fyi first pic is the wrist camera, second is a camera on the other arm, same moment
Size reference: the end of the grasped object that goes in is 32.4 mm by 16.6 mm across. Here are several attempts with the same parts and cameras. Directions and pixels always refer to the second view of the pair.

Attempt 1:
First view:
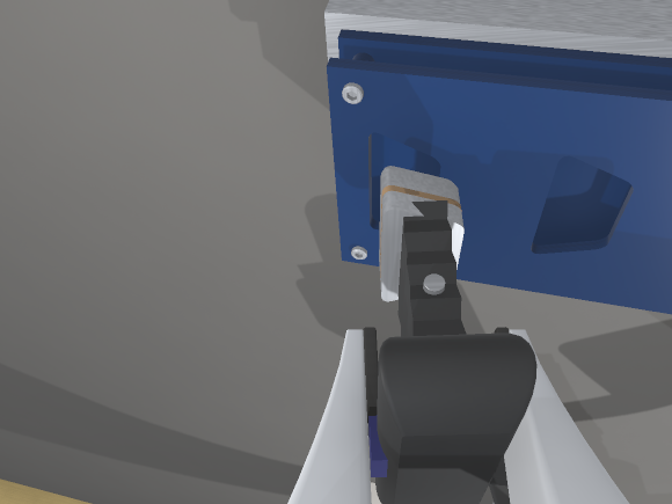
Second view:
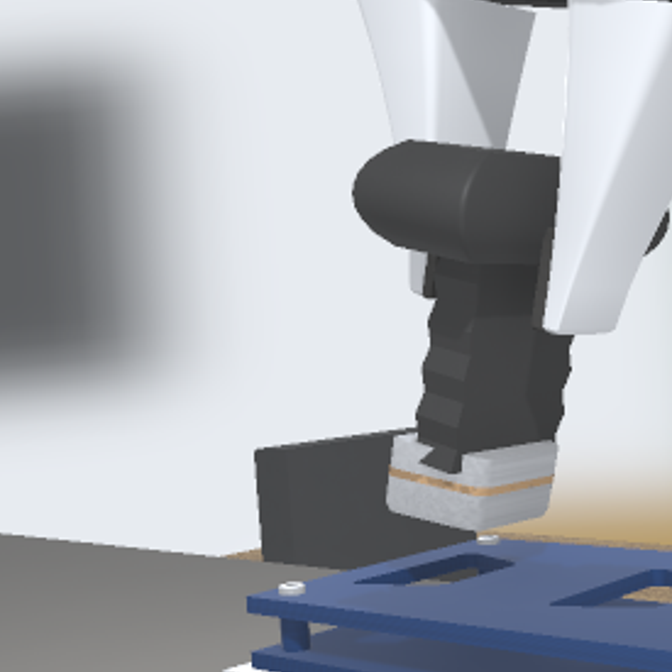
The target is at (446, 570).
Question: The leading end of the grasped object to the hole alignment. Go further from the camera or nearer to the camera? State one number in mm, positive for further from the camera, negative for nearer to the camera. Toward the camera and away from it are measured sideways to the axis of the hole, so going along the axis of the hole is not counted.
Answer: 0.4
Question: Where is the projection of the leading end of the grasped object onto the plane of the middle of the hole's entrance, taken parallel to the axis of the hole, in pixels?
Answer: (481, 569)
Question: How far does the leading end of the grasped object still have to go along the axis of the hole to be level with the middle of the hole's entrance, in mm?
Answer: 10.6 mm

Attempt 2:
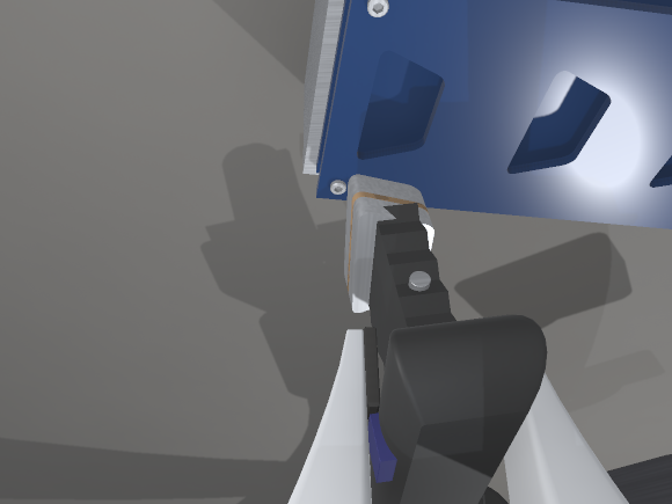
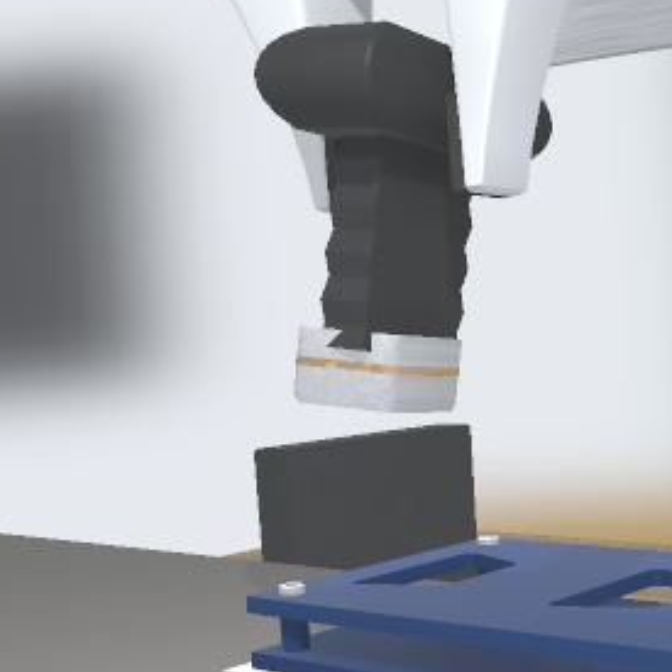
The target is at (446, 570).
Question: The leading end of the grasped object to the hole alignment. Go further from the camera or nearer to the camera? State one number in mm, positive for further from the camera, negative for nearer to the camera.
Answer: 2.1
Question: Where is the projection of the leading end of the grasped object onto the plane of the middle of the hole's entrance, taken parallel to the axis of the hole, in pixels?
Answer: (396, 575)
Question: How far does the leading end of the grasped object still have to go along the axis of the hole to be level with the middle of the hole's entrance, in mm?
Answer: 29.6 mm

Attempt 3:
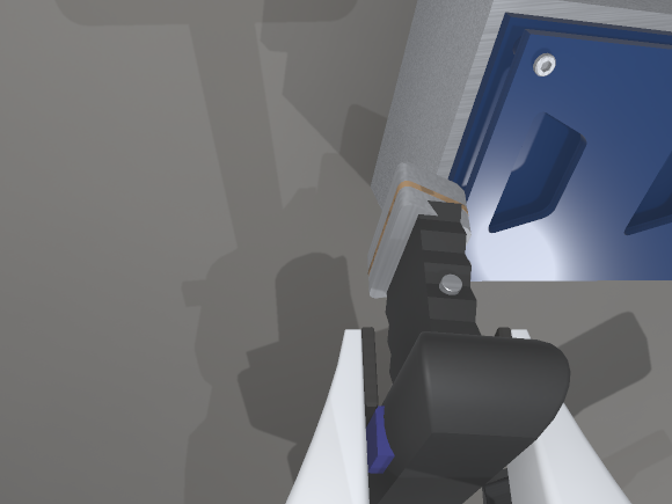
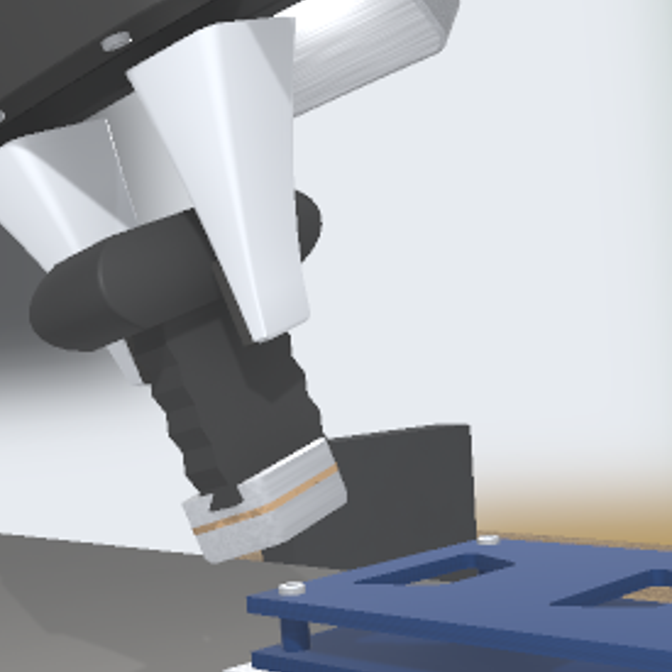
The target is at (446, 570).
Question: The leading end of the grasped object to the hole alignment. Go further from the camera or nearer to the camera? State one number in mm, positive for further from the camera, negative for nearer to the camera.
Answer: -18.4
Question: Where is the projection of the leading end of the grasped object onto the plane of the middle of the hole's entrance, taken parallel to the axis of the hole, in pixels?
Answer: (292, 563)
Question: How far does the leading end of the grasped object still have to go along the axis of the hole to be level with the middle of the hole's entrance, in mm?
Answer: 7.3 mm

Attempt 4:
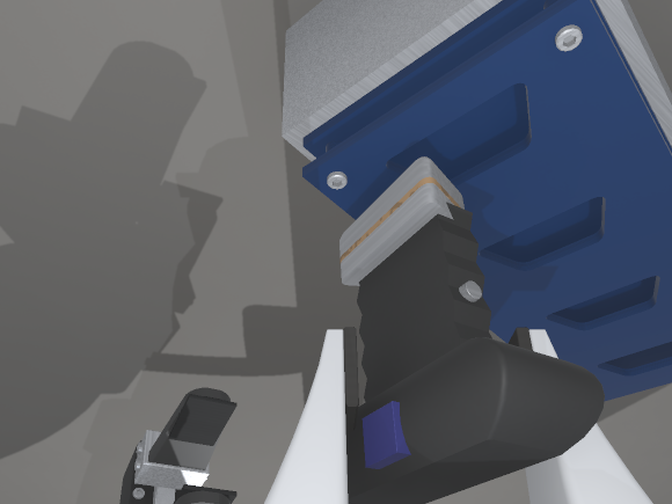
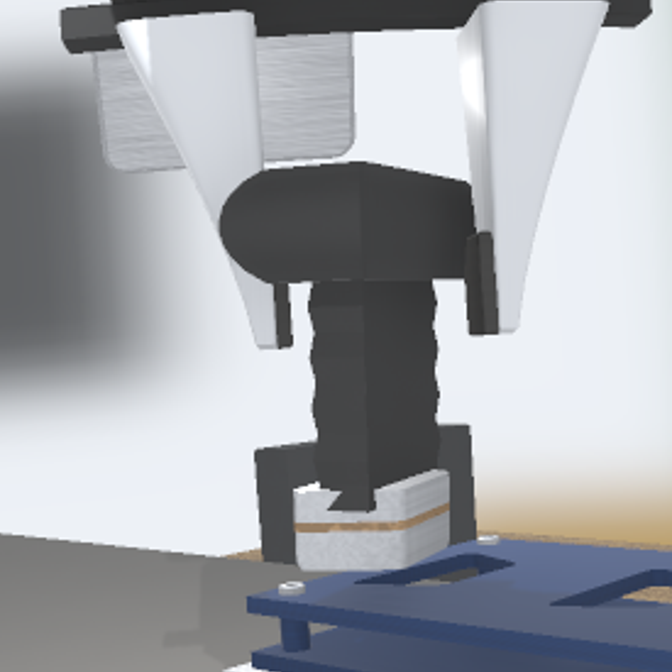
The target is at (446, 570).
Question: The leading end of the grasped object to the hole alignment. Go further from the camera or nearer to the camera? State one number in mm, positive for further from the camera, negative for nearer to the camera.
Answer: 14.2
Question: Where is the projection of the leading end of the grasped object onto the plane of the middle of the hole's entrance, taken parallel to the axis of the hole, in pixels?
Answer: (385, 589)
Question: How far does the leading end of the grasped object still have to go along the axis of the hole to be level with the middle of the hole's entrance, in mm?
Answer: 5.9 mm

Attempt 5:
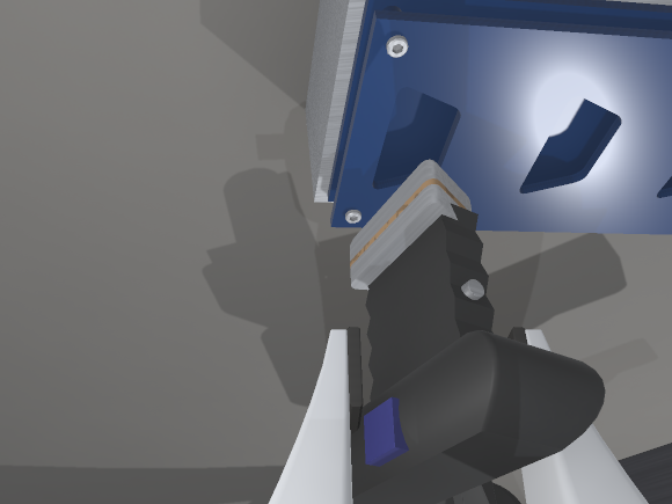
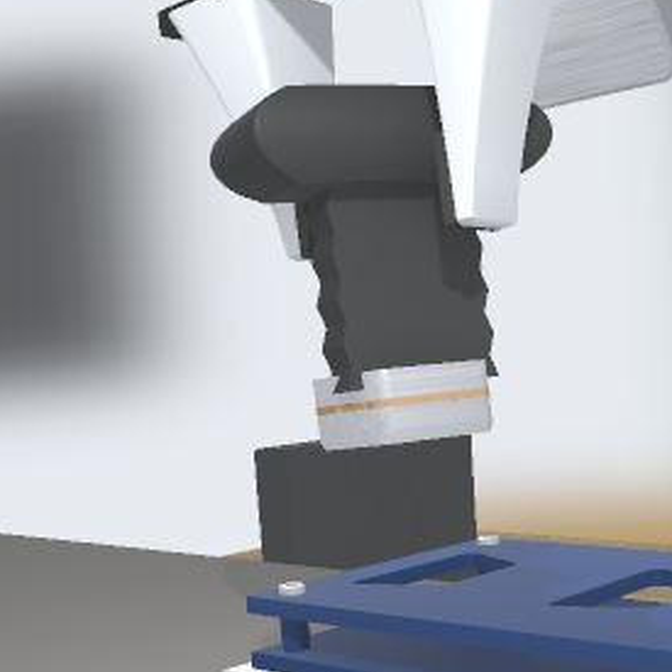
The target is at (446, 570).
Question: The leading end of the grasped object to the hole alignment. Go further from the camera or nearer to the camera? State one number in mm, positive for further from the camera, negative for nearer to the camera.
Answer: -3.2
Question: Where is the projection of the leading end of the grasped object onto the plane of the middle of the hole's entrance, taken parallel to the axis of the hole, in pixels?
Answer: (428, 568)
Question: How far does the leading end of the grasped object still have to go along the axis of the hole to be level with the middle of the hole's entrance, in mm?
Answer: 23.2 mm
